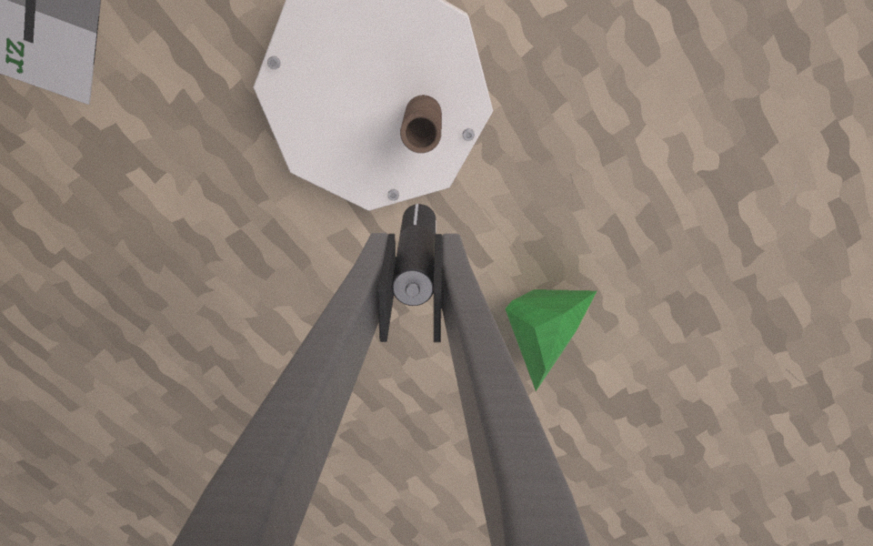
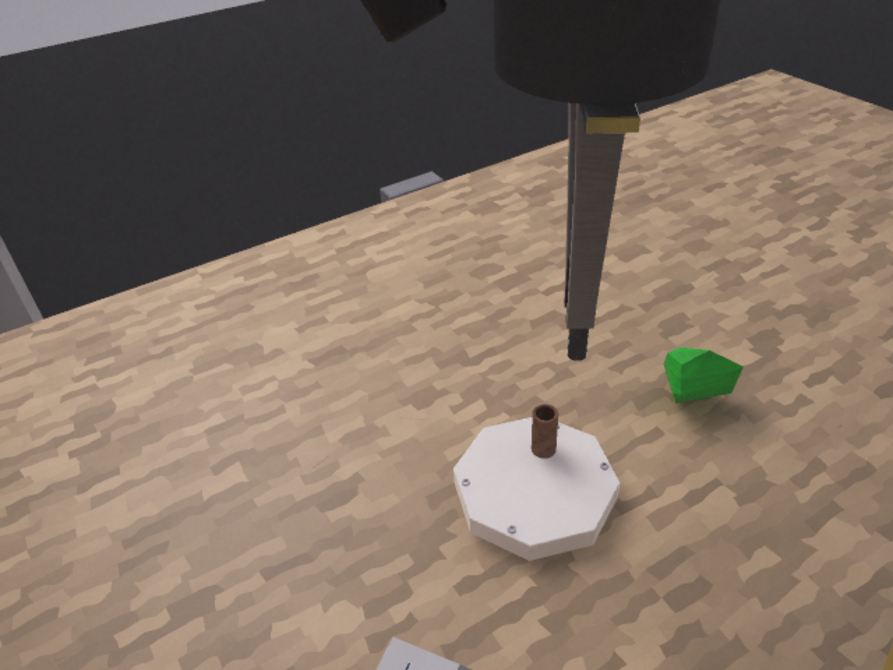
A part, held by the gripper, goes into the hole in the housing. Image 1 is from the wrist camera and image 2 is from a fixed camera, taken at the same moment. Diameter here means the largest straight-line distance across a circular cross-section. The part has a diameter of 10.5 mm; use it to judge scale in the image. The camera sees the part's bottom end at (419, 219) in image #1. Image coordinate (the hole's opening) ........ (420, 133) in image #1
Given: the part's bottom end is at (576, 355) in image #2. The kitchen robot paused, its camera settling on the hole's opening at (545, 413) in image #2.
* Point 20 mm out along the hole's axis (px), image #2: (546, 388)
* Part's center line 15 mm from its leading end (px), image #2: (578, 333)
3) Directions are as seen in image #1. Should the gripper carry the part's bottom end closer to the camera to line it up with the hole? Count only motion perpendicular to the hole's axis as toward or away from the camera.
Yes
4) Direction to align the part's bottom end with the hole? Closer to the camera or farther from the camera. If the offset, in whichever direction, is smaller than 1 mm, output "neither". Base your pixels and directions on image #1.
Closer
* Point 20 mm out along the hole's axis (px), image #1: (418, 148)
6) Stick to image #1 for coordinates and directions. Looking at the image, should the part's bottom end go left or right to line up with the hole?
Left
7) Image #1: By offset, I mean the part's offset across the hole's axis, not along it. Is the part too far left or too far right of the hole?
right
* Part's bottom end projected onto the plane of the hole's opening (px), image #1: (423, 174)
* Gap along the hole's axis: 44.1 mm
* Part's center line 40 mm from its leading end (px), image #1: (413, 280)
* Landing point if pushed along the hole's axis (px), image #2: (572, 412)
